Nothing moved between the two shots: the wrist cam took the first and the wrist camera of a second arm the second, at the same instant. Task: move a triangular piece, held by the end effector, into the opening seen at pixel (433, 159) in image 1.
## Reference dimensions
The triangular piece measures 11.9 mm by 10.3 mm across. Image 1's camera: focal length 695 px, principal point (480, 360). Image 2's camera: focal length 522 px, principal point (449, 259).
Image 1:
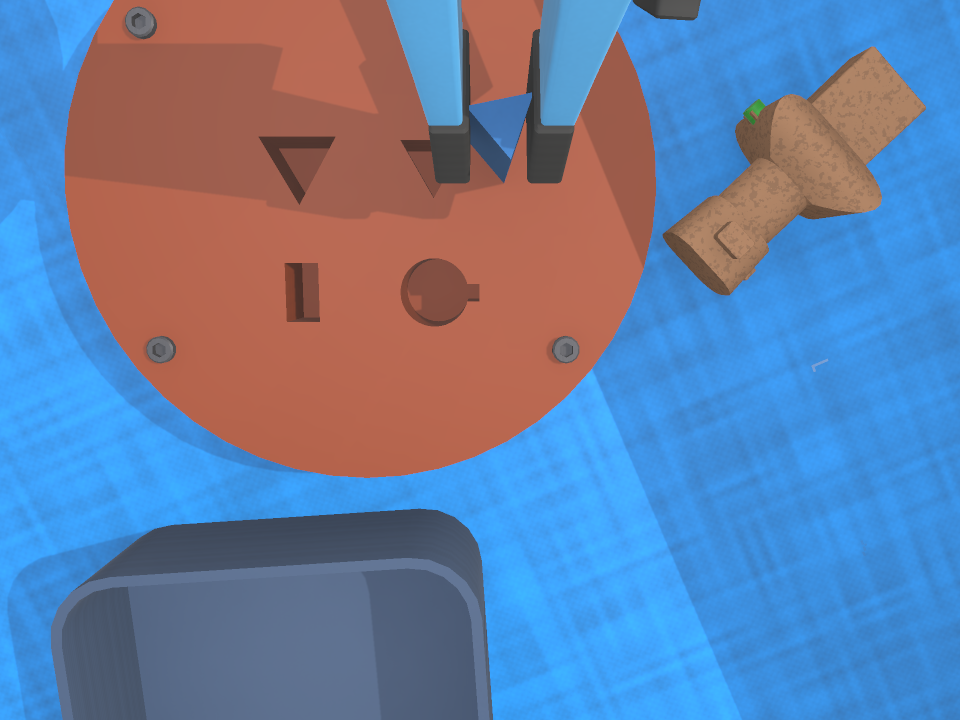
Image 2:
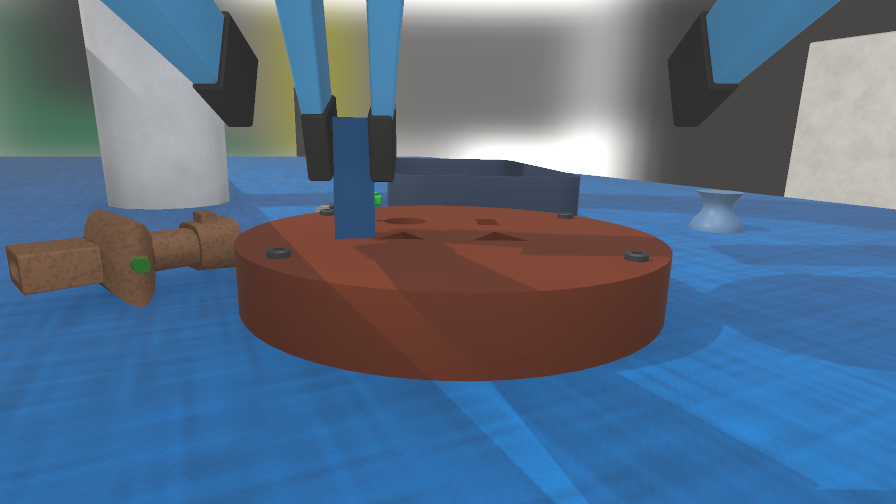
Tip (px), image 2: (354, 236)
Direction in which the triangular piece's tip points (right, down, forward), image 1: [0.00, -0.13, 0.99]
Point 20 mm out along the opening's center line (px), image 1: (426, 143)
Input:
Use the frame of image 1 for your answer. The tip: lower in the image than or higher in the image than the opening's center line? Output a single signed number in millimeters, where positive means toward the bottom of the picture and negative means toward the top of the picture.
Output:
-1.5
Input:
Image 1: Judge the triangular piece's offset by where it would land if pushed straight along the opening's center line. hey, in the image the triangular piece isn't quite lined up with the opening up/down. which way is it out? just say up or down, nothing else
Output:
up
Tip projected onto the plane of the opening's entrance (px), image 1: (498, 152)
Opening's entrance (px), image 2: (401, 236)
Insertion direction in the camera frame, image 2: [-0.02, 0.97, 0.23]
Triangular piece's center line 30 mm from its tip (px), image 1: (502, 125)
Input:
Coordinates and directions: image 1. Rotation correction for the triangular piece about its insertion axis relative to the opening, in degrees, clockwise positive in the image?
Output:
+11
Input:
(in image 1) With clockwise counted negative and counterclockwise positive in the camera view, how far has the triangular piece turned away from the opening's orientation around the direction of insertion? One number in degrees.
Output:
+11°
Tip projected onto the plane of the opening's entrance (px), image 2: (354, 236)
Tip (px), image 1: (498, 152)
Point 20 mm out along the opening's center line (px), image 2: (401, 171)
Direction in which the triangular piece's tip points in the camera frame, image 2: [-0.02, 0.97, 0.23]
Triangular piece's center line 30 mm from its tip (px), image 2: (352, 135)
